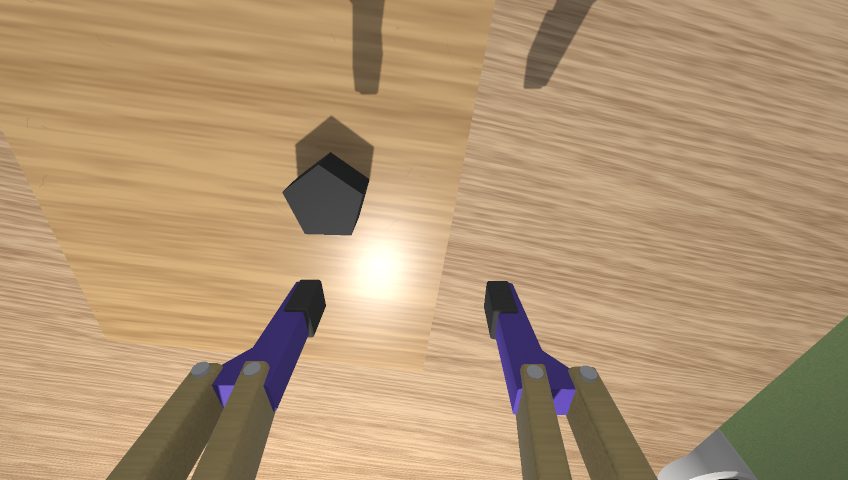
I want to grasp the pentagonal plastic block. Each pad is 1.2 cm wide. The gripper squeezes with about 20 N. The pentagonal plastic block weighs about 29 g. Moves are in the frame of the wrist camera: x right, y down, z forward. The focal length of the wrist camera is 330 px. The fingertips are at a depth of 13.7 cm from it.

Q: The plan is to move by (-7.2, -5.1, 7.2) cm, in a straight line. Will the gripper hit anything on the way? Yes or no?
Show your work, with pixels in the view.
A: Path of the gripper's tip: (404, 293) to (296, 194)
Height above the table: 8.6 cm to 0.0 cm
After 9.6 cm, a finger hits the pentagonal plastic block at (360, 203).
Answer: Yes
